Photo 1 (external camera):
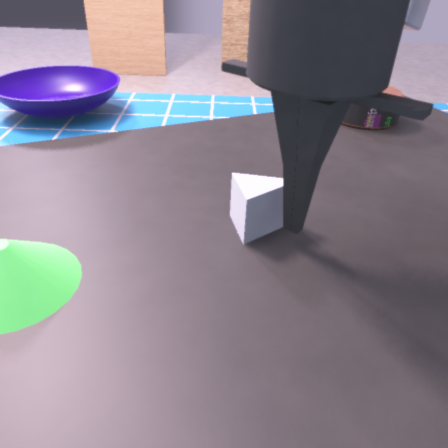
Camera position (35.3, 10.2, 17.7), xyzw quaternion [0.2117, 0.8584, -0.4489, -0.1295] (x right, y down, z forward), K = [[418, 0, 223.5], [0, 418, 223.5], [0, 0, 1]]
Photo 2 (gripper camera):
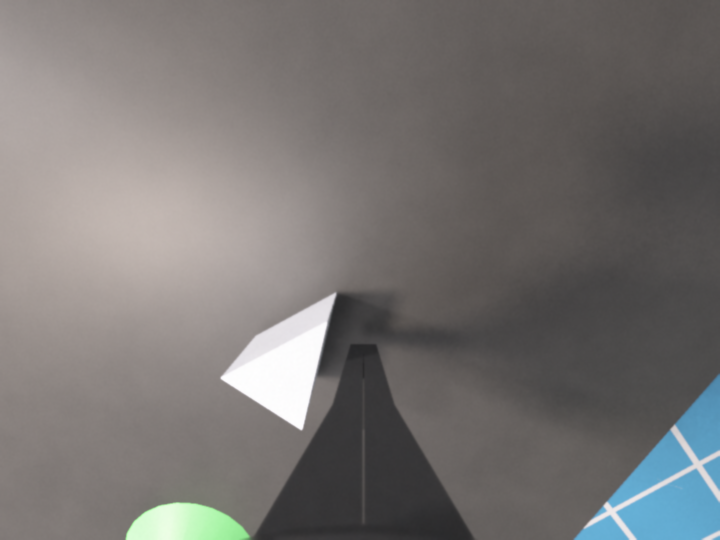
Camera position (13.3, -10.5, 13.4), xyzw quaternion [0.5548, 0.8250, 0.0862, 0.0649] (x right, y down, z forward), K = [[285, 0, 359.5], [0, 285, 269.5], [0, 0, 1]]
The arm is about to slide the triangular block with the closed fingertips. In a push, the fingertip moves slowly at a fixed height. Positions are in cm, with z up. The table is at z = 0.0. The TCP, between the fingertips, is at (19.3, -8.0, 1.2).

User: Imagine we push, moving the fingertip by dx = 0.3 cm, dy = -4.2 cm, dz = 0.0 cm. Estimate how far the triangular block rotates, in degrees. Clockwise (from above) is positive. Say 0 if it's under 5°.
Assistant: -59

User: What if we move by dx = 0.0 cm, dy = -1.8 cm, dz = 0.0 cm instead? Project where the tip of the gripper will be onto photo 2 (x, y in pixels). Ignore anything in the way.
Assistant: (327, 334)
